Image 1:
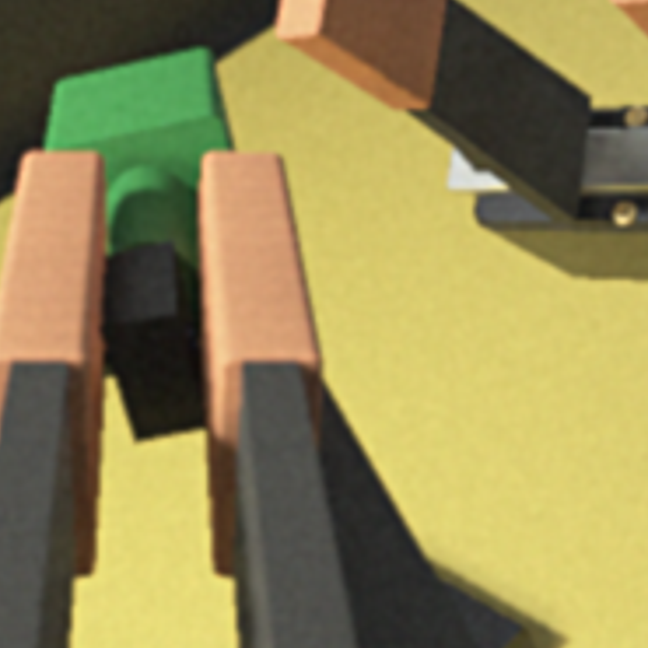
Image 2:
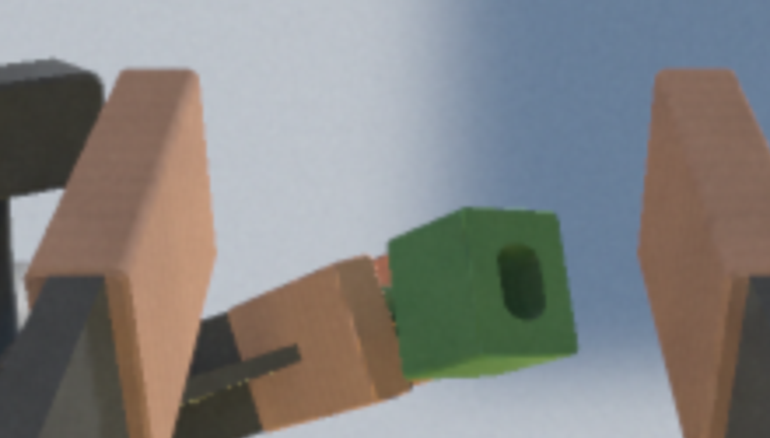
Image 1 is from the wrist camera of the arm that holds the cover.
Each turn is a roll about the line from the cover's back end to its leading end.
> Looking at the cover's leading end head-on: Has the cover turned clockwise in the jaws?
Yes
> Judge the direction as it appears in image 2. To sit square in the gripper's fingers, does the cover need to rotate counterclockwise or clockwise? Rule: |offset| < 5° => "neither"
Counterclockwise
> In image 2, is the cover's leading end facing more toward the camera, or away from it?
Toward
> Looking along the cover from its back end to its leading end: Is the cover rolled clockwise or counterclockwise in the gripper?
Counterclockwise
